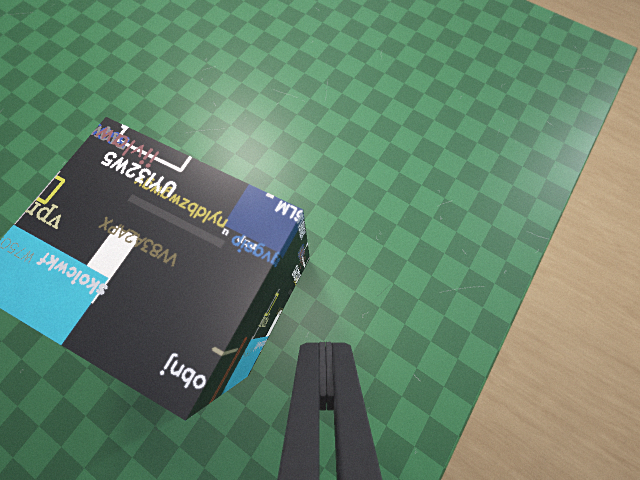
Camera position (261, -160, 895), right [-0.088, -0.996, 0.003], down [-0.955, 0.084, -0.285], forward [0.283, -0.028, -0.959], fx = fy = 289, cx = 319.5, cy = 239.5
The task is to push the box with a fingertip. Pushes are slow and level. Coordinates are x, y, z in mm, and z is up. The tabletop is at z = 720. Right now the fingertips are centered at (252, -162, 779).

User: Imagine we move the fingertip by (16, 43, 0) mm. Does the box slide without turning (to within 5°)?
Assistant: No

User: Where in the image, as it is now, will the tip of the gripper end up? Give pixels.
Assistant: (212, 315)
